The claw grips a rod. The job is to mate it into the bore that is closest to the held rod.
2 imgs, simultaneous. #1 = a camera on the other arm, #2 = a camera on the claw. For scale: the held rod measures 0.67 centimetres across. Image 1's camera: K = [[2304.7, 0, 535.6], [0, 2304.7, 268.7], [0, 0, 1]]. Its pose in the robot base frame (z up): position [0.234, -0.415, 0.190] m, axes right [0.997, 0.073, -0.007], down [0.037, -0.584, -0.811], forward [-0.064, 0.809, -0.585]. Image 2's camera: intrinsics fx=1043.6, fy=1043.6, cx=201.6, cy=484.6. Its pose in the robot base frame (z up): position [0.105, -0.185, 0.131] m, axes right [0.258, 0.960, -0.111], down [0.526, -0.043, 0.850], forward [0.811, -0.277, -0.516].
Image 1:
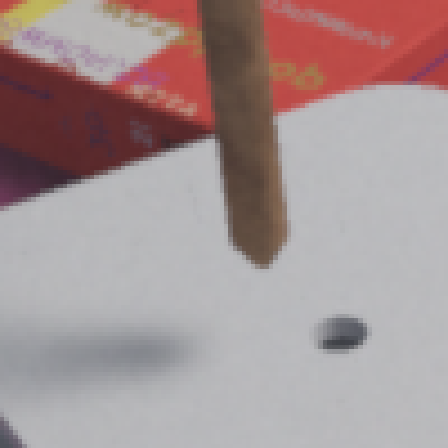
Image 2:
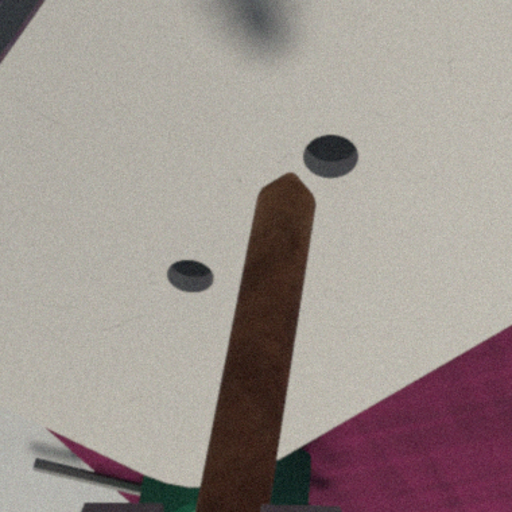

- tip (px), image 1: (263, 264)
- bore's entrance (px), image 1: (339, 333)
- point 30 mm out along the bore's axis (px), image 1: (323, 114)
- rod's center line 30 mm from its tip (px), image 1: (234, 39)
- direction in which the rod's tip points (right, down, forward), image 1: [0.03, 0.78, 0.63]
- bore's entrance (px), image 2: (330, 156)
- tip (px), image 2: (290, 178)
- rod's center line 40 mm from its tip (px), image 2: (239, 470)
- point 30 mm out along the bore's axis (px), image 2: (317, 343)
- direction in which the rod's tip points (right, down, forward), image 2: [0.17, -0.84, 0.51]
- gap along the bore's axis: 11.7 mm
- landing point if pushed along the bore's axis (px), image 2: (297, 110)
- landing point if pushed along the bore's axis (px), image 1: (270, 346)
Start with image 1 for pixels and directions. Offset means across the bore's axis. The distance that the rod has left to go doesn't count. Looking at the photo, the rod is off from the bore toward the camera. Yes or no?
Yes
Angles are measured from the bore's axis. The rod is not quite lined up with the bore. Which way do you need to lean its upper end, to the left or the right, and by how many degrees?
To the right, 2°
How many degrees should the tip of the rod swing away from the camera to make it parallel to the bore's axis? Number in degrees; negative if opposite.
-3
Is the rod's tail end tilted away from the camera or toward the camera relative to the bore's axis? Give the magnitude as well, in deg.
toward, 3°
